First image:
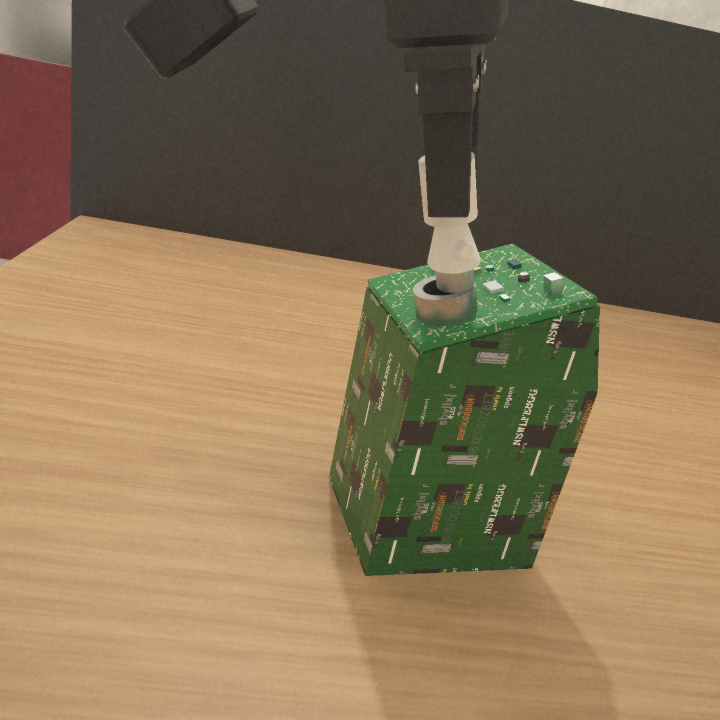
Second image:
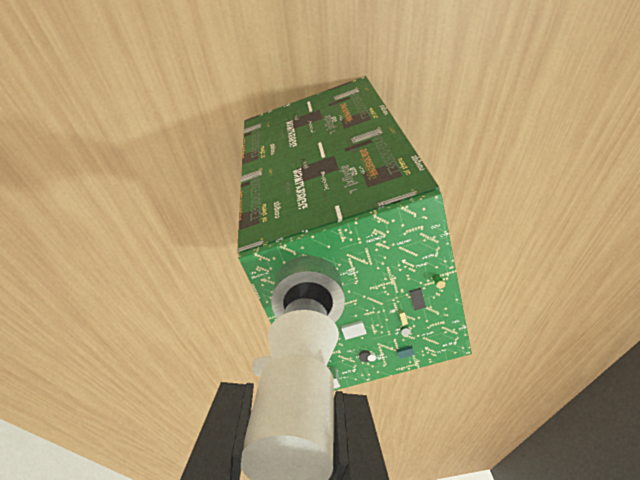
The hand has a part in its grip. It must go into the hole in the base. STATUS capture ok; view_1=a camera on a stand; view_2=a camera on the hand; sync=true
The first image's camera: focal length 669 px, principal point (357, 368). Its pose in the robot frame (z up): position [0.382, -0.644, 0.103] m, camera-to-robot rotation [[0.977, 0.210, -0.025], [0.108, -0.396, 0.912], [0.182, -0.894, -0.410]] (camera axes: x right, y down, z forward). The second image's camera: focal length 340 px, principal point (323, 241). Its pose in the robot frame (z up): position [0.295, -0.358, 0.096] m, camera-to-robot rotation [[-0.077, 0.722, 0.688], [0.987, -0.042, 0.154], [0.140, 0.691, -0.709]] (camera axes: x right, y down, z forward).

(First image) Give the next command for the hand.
Tilt the part's back end 4° away from the camera, pivoting on its leading end. Move the part 5 mm left and 1 mm away from the camera. Then guide it straight in.
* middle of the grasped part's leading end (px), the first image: (455, 284)
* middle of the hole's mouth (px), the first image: (444, 286)
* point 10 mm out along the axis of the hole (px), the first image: (442, 266)
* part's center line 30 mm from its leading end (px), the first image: (451, 222)
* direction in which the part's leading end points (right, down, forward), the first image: [0.15, 0.82, 0.55]
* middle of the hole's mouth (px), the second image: (308, 303)
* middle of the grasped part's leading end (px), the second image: (305, 315)
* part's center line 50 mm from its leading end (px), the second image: (290, 434)
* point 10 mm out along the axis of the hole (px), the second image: (308, 319)
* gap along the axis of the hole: 1 mm
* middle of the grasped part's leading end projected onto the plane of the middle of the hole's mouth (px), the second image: (305, 314)
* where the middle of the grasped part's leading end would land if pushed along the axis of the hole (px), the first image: (455, 286)
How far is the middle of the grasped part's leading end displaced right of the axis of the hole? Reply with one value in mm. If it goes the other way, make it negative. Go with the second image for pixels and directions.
-1
